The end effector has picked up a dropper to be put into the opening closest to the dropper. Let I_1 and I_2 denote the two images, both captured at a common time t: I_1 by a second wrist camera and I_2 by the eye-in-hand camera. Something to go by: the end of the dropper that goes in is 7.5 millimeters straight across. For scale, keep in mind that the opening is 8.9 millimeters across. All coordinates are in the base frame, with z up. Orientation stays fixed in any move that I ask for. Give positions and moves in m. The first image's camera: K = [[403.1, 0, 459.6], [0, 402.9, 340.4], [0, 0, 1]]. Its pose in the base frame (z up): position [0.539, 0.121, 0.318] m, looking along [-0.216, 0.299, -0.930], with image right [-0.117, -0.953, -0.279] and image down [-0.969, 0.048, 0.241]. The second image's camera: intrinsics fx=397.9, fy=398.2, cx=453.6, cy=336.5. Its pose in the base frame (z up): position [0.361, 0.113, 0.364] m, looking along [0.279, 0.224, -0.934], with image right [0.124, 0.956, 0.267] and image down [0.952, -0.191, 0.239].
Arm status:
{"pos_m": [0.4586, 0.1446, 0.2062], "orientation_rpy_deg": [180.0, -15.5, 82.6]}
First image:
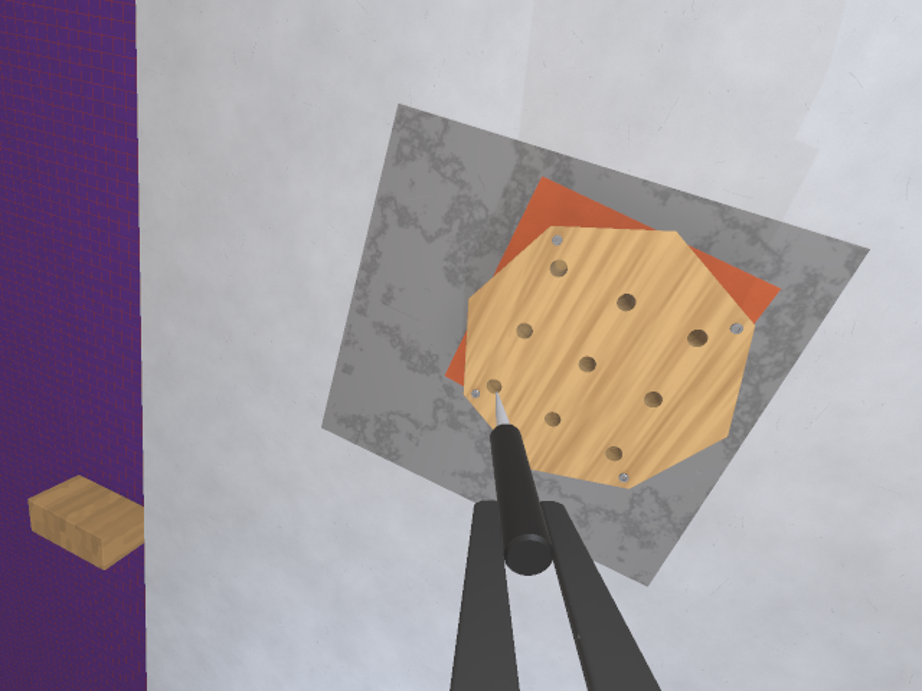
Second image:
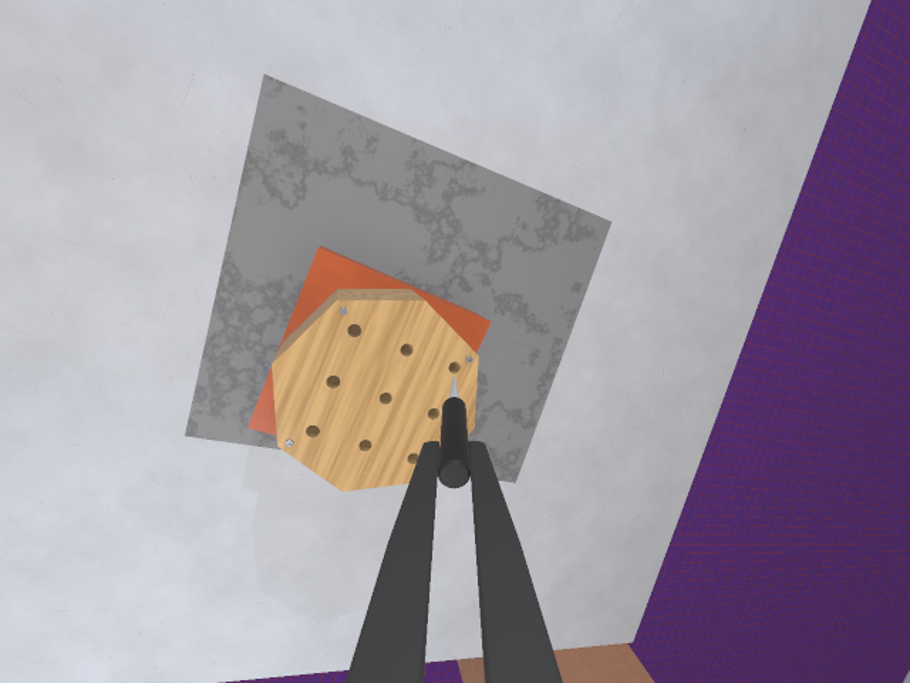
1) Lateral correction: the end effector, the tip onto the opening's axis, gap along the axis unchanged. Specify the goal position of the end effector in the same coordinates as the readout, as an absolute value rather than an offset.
[0.4573, 0.1491, 0.2062]
